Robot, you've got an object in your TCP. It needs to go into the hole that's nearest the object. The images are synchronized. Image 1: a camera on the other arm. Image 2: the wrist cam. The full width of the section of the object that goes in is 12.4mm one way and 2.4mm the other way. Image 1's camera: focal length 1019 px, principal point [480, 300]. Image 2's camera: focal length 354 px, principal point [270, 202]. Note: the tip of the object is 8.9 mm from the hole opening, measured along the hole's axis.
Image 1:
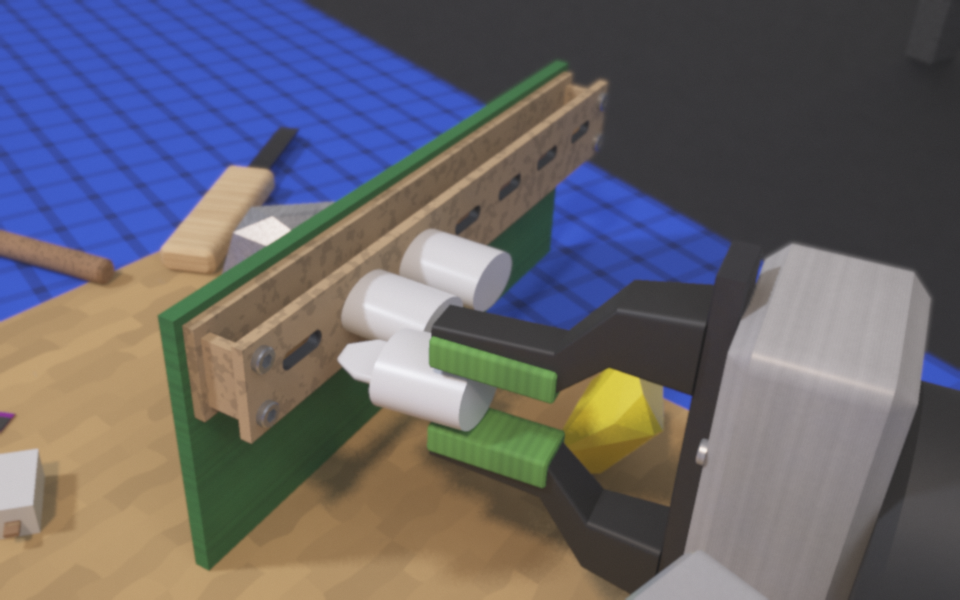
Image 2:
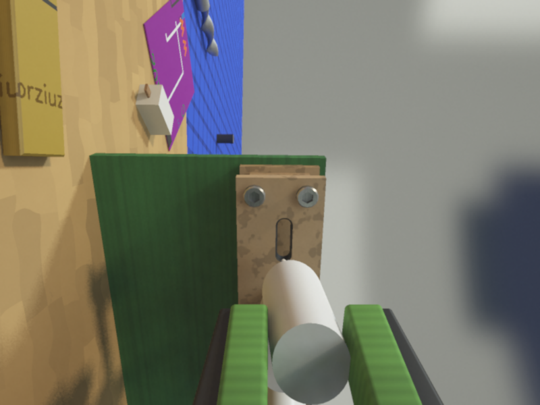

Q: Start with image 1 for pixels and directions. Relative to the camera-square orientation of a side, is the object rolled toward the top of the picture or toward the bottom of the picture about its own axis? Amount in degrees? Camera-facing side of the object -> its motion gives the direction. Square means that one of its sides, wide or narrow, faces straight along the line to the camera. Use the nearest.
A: up, 36°

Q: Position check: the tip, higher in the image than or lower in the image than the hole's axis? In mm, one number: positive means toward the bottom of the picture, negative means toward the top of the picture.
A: -3

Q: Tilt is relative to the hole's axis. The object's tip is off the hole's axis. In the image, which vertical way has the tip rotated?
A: Down

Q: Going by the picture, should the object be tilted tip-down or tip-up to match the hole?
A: tip-up

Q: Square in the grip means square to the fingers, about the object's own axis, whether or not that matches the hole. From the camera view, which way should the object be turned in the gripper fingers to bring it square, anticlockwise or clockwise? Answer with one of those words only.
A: clockwise

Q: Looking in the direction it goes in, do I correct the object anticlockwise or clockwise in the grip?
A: clockwise

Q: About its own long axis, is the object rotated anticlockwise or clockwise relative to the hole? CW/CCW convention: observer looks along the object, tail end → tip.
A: anticlockwise

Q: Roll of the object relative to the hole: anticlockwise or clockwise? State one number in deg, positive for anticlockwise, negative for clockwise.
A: 15

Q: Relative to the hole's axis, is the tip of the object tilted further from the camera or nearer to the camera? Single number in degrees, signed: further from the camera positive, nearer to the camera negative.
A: 3

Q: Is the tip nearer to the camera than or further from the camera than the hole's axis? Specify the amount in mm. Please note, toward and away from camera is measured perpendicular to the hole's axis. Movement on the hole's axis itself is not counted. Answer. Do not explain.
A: further, 3 mm
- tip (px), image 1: [343, 352]
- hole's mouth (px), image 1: [302, 349]
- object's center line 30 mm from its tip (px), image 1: [451, 382]
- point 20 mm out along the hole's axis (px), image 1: [370, 377]
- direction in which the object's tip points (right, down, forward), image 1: [-0.88, -0.20, 0.42]
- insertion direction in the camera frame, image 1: [-0.87, -0.30, 0.40]
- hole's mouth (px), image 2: [283, 240]
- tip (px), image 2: [285, 266]
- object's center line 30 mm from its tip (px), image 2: [304, 339]
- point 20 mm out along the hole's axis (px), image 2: [286, 272]
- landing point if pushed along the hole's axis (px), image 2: [283, 252]
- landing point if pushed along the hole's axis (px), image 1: [313, 340]

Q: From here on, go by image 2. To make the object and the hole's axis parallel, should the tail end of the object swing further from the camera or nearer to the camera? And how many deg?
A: nearer, 3°

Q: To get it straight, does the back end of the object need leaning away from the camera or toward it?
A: Toward the camera
